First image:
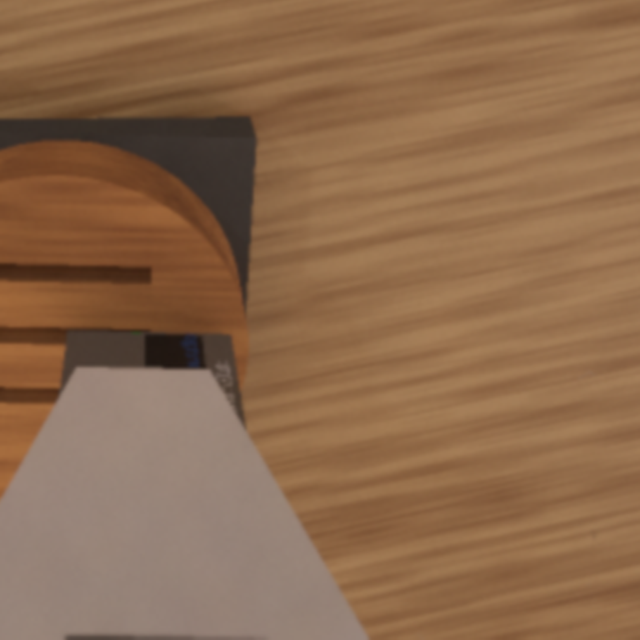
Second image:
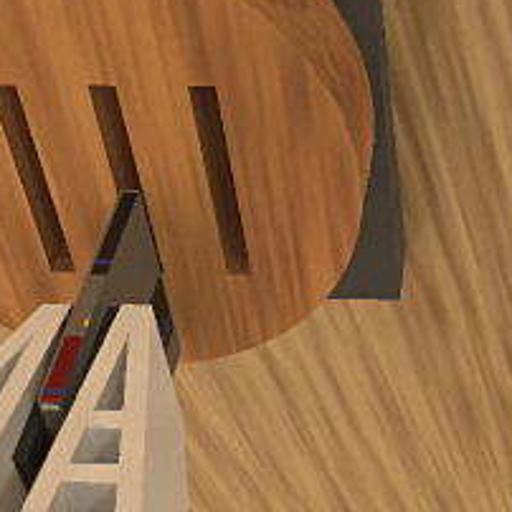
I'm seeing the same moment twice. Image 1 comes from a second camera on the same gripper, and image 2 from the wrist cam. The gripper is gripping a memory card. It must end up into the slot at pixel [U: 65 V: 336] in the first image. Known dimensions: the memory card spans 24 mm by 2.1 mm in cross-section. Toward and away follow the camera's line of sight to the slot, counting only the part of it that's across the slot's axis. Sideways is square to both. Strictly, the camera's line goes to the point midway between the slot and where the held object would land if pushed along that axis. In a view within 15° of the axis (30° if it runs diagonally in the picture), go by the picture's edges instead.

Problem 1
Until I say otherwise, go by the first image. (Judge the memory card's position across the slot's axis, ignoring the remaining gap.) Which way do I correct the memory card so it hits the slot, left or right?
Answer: left
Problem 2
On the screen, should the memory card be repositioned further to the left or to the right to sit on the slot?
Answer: It should be repositioned further to the left.
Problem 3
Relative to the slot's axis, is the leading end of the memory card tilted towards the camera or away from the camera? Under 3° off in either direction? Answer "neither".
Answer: neither
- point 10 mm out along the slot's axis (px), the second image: (105, 243)
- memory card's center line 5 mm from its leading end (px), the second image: (143, 302)
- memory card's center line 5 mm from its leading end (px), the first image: (149, 356)
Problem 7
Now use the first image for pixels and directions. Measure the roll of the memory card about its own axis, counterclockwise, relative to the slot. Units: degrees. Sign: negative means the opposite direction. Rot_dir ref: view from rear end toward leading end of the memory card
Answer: 0.0
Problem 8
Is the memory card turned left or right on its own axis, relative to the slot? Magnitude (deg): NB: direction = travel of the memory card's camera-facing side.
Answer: 0.0°
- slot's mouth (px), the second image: (128, 185)
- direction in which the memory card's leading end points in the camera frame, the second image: [0.04, -0.72, 0.69]
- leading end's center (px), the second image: (153, 273)
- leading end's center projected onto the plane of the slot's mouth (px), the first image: (149, 336)
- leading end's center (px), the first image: (149, 337)
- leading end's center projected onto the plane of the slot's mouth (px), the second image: (153, 272)
